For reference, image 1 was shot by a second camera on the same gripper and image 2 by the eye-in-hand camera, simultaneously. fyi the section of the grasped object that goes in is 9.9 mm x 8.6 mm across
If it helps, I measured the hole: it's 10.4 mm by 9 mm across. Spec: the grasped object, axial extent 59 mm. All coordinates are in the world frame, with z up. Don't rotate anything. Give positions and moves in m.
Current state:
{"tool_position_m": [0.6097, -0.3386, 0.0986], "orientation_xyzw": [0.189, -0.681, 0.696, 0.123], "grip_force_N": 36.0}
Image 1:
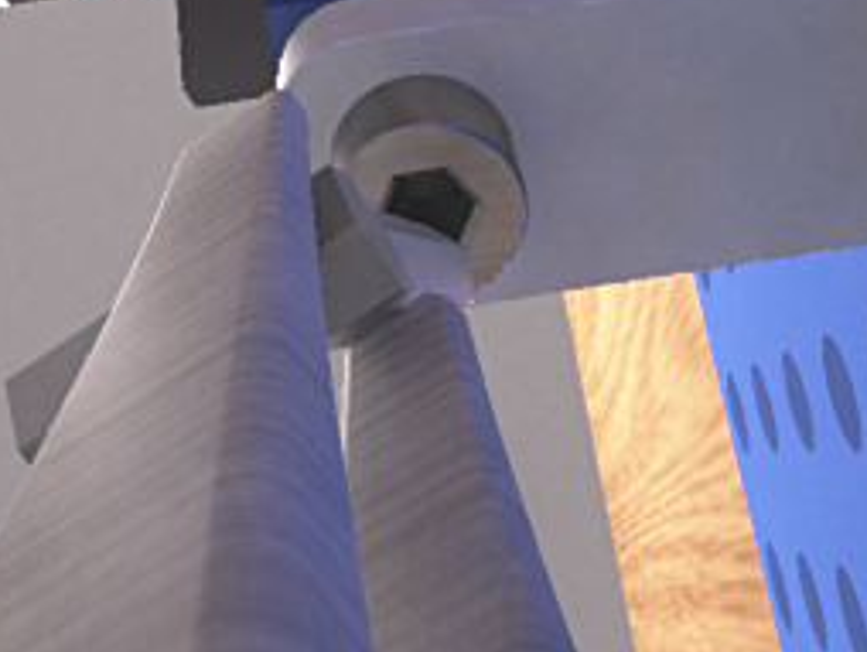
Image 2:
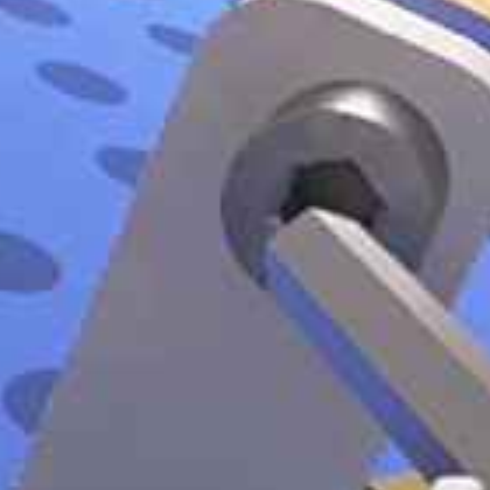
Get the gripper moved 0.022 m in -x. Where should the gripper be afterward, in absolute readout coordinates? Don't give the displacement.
[0.5877, -0.3386, 0.0986]

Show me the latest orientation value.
[0.189, -0.681, 0.696, 0.123]
